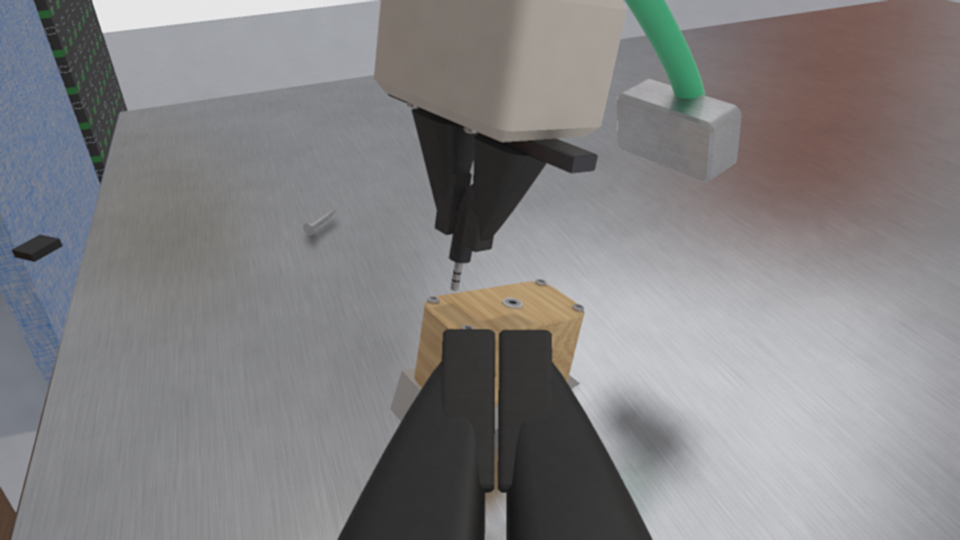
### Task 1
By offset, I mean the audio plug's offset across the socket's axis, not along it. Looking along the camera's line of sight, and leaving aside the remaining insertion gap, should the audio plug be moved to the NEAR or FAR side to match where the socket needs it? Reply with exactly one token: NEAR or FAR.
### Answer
FAR
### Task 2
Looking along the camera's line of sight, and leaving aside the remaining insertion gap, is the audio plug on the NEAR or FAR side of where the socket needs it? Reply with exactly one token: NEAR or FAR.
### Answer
NEAR
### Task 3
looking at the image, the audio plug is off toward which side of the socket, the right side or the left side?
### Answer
the left side
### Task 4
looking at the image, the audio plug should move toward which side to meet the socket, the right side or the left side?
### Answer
the right side
